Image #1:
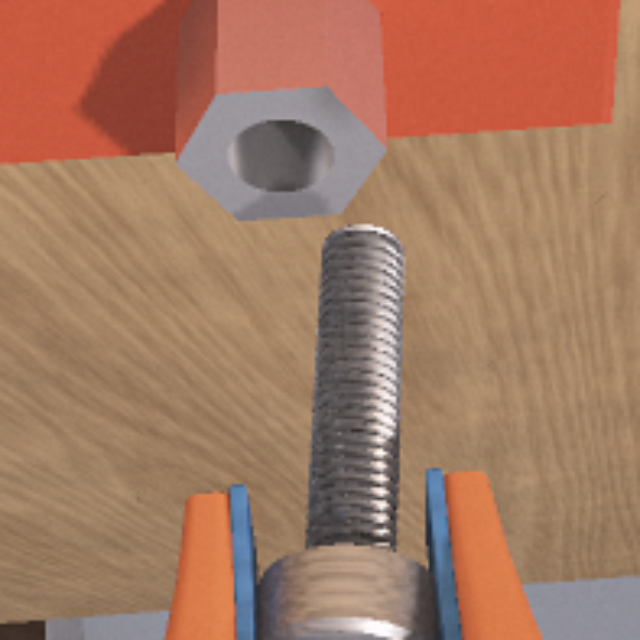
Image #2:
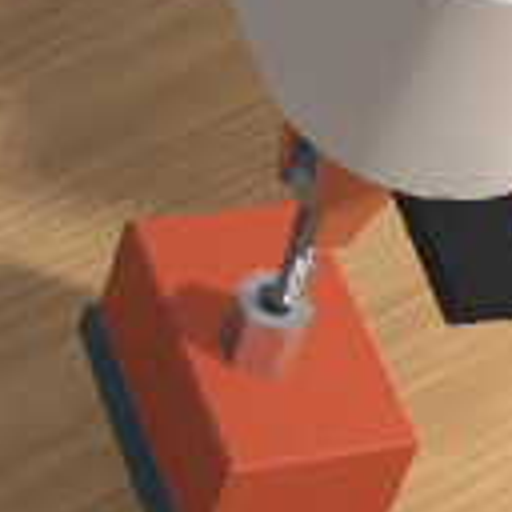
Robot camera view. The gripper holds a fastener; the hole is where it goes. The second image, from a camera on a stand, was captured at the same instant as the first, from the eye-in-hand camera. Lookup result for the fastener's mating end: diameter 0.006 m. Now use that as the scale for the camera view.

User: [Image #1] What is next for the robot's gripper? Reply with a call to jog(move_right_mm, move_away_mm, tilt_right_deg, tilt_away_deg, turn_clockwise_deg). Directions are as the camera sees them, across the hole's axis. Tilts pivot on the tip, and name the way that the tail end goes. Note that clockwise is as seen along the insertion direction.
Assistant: jog(-5.7, -1.3, 4, -1, 0)
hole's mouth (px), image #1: (281, 156)
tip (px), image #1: (363, 248)
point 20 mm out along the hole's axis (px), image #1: (284, 380)
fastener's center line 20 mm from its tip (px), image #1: (353, 488)
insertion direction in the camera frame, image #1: [-0.04, -0.84, 0.54]
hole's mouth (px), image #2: (274, 299)
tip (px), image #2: (287, 296)
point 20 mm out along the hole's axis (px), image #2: (301, 228)
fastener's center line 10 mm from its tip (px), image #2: (299, 258)
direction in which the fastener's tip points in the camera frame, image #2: [-0.24, 0.78, 0.58]
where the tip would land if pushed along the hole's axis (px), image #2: (276, 323)
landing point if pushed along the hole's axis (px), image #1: (359, 166)

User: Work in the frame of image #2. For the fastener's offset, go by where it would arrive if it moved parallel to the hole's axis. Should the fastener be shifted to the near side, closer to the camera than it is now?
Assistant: No

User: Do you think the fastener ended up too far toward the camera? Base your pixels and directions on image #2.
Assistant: Yes
